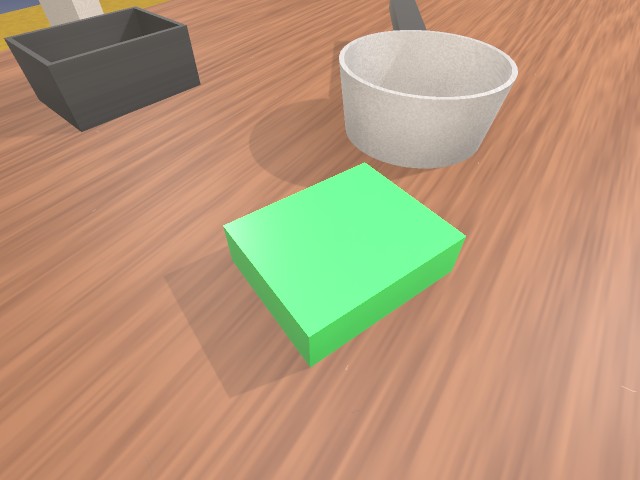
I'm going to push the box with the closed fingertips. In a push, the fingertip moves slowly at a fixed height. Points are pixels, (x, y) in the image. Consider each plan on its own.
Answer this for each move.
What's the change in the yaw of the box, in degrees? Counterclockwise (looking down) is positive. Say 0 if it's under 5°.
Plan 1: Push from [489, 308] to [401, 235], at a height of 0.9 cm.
28
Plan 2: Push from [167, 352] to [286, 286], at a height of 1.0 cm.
0
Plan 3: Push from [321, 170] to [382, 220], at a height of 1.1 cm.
-38
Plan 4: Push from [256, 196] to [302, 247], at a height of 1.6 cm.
26
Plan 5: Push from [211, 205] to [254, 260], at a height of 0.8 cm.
25
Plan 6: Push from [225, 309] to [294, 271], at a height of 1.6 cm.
0
